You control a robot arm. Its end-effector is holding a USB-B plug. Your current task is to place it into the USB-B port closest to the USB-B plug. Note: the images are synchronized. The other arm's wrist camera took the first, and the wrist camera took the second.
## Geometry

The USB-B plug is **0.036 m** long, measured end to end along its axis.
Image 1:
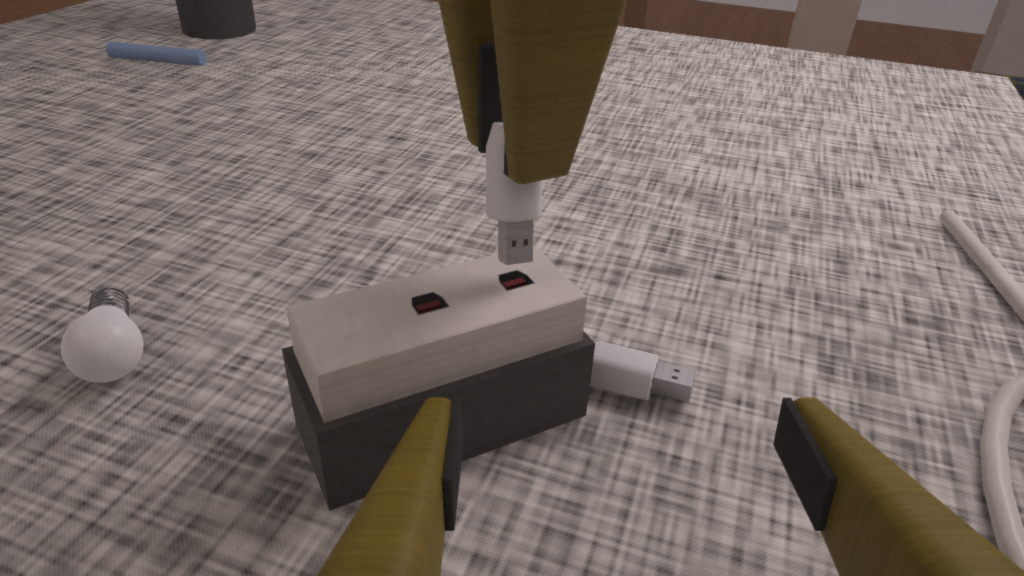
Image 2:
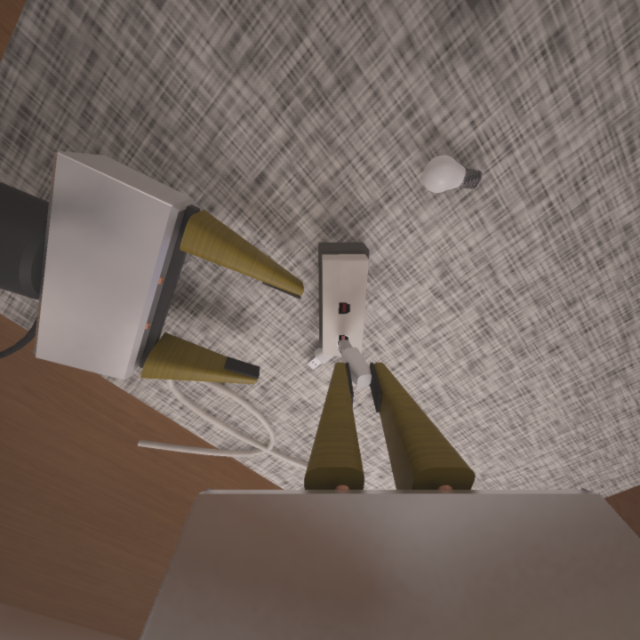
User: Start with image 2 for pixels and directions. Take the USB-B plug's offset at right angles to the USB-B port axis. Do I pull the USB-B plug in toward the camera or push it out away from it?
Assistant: Push it out away from the camera, 1 mm.

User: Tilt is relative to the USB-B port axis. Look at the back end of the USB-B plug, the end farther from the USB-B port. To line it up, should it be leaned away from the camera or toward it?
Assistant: Toward it

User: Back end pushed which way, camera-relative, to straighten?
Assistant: Toward the camera.

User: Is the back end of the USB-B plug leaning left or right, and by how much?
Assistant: Right, 15°
